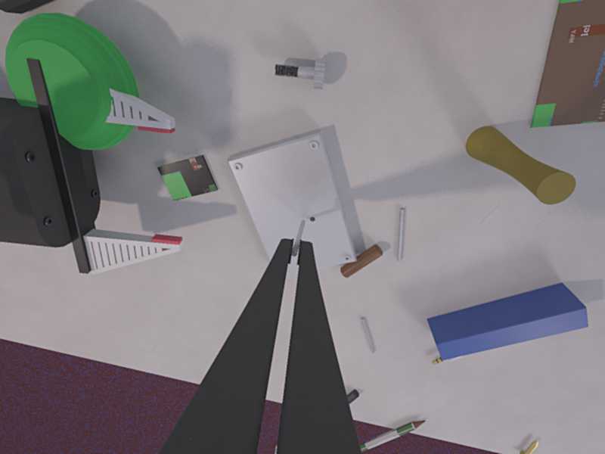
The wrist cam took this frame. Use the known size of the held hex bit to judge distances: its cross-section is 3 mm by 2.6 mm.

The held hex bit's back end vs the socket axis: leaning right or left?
left
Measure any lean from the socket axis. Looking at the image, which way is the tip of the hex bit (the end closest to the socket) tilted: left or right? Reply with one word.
right
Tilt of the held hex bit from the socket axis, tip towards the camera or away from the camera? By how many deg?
away, 4.1°
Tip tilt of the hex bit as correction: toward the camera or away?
As correction, the tip should be tilted 4.1° toward the camera.
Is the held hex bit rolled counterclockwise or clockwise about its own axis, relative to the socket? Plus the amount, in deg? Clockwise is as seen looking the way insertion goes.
Can't tell exactly from this view: somewhere between 59.0° clockwise and 4.0° clockwise. I'd look again from closer, or from another side.
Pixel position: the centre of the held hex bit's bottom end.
[303, 221]
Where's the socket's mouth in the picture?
[312, 219]
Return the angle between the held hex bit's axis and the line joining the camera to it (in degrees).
25.4°
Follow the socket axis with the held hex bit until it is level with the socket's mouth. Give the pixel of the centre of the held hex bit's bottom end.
[303, 218]
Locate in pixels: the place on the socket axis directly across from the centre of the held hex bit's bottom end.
[312, 221]
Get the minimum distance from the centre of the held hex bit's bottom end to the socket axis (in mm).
6 mm
